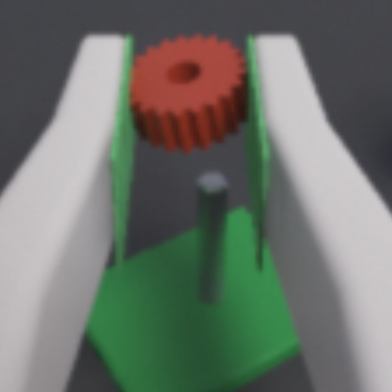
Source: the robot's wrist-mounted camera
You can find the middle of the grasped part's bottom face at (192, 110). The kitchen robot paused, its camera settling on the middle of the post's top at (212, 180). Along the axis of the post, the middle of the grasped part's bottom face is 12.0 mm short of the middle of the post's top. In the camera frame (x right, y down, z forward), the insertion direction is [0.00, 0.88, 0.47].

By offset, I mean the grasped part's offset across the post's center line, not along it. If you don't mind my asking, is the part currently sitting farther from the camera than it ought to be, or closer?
farther
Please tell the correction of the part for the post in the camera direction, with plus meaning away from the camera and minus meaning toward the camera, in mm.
-4.8 mm
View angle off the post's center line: 50 degrees
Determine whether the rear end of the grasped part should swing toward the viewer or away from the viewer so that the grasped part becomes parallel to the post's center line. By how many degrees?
6 degrees away
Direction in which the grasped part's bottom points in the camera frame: [0.18, 0.82, 0.54]
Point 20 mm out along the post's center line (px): (214, 88)
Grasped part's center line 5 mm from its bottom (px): (187, 89)
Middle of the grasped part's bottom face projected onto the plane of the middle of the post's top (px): (192, 162)
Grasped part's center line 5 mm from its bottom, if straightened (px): (192, 87)
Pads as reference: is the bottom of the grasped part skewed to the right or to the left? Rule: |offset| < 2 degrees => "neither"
Right
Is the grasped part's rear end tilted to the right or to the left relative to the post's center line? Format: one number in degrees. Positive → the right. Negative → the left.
-10
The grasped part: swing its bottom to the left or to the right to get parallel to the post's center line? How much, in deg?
10 degrees left
